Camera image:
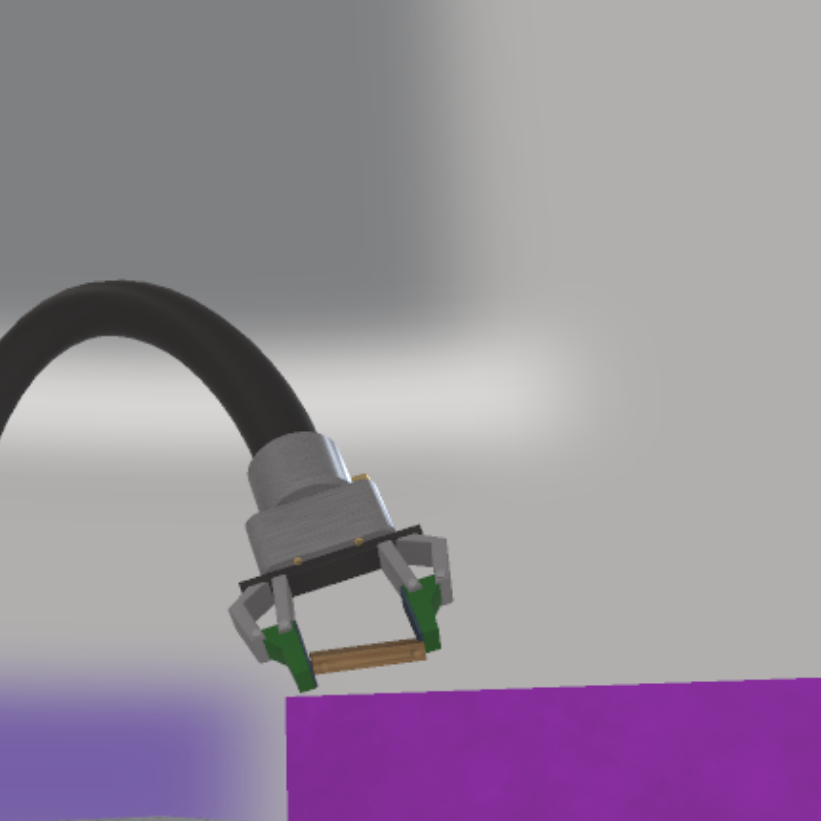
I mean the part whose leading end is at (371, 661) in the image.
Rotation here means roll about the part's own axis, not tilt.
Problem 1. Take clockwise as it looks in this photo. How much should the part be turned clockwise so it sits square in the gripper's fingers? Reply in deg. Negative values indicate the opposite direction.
-10
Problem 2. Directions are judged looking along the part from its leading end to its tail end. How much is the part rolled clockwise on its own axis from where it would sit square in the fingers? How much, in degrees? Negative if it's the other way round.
10
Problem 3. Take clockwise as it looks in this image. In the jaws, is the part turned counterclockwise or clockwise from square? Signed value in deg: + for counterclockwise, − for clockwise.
-10
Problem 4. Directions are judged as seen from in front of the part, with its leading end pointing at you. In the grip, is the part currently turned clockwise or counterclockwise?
Clockwise
